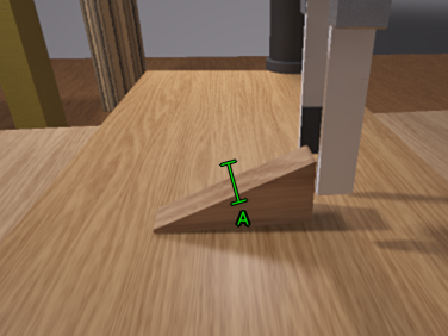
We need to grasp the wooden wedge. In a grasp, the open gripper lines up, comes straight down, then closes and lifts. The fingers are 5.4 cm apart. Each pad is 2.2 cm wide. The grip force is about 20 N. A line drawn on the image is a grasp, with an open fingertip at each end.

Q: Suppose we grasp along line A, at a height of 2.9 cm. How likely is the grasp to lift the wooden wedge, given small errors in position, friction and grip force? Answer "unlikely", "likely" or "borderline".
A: unlikely
